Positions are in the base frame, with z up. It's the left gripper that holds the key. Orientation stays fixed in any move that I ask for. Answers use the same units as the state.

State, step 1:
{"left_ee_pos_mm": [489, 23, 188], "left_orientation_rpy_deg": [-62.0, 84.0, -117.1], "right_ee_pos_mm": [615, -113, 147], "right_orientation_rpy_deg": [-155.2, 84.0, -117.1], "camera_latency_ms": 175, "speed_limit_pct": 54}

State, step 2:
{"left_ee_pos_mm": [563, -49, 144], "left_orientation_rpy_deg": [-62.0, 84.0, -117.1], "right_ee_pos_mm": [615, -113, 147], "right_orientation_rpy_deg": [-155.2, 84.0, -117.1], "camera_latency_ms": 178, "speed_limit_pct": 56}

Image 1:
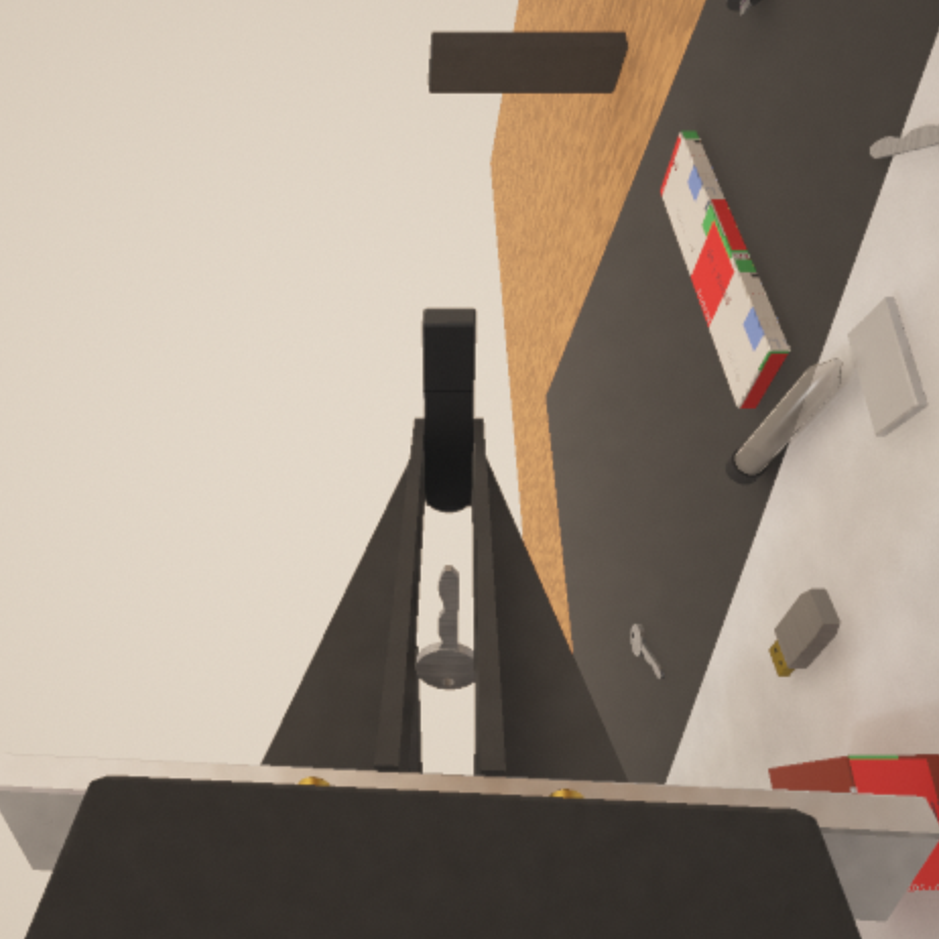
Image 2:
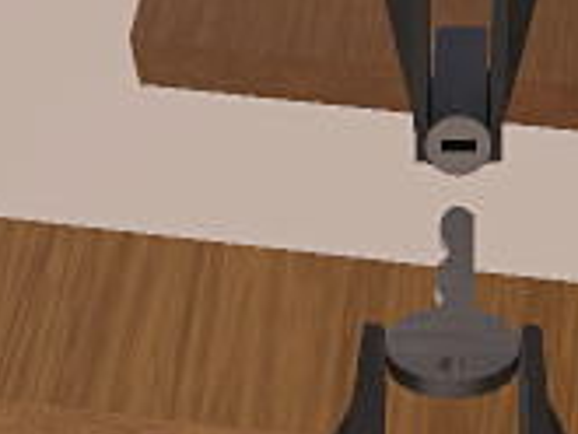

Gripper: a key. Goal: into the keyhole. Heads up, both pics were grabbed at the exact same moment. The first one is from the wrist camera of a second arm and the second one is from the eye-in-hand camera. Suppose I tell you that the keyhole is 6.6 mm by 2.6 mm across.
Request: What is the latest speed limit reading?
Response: 56%
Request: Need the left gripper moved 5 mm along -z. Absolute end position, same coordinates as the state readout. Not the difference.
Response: [563, -49, 139]
